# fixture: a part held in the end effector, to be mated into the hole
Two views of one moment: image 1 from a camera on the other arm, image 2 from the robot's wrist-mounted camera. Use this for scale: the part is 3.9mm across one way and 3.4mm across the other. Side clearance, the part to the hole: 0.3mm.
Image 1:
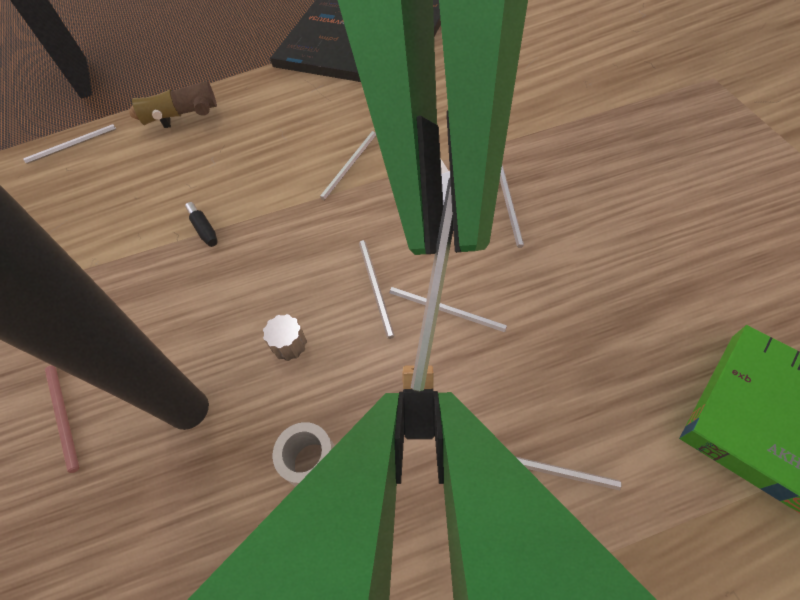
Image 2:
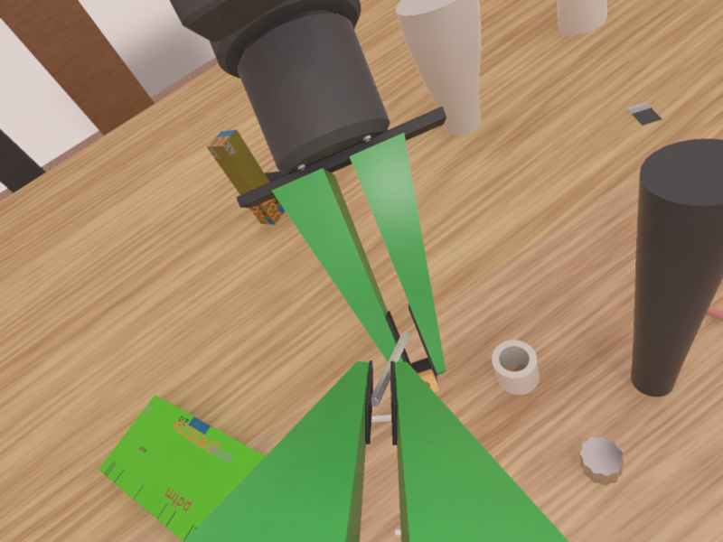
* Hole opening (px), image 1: [417, 368]
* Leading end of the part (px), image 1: [417, 389]
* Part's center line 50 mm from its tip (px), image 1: [448, 218]
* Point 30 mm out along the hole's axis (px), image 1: [415, 282]
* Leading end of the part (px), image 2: [405, 335]
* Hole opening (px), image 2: [425, 386]
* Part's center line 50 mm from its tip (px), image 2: [381, 387]
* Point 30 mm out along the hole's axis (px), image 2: [429, 416]
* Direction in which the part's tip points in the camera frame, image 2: [0.29, -0.24, 0.93]
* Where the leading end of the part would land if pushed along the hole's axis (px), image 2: [405, 334]
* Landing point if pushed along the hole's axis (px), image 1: [417, 392]

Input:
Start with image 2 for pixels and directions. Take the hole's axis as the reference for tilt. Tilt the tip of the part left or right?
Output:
Left

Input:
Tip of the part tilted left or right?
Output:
Right

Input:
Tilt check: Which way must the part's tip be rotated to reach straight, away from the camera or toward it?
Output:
The tip must be rotated 4° away from the camera.

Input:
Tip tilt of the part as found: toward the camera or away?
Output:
As found, the tip is tilted 4° toward the camera.

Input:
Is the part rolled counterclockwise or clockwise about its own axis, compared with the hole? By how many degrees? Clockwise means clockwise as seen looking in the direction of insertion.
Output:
Unclear from this view: somewhere between 20 degrees clockwise and 10 degrees counterclockwise. A closer look or another angle would help.

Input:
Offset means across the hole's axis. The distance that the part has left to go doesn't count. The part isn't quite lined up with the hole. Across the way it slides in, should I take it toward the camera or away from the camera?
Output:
away

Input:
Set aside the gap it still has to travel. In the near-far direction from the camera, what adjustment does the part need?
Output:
Move it farther from the camera.

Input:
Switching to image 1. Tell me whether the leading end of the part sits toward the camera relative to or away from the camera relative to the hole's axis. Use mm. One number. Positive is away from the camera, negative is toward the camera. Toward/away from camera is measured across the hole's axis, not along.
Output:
-27

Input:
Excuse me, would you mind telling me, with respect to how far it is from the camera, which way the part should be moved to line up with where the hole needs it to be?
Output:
Farther from the camera
